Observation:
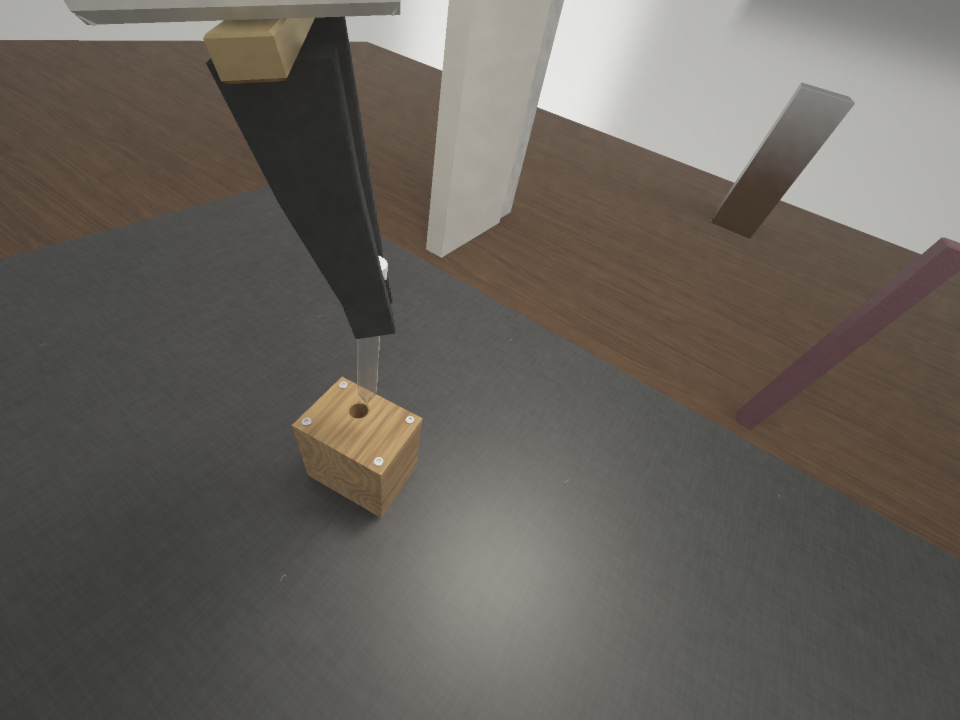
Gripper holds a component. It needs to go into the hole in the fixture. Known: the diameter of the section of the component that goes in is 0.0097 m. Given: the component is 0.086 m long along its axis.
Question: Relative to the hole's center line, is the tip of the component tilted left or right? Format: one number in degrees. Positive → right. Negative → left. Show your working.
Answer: Tip at [366, 401]
30 mm back along its center line: [367, 362]
If it were straight, that would be at [364, 364]
The difference has a component of 3.5 px right
At about 2.17 px/mm, that's 3.5 / 2.17 = 1.6 mm
Its top leans asin(1.6 / 30) = 3° that way, so its tip points left
Answer: -3
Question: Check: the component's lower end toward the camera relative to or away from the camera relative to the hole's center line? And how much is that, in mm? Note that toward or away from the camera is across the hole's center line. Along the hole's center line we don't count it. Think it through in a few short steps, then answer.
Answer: Tip at [366, 401], hole at [358, 409]
Gap along the axis ≈ 24.0 mm
Pushed straight in, it lands at [368, 425]
Its miss has a component of 16.5 px toward the camera
Scale that way ≈ 1.41 px/mm
Offset = 16.5 / 1.41 = 11.7 mm
Answer: 11.7 mm toward
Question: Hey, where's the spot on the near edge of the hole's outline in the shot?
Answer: [359, 417]
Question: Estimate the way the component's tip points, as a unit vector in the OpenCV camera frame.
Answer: [-0.23, 0.69, 0.69]
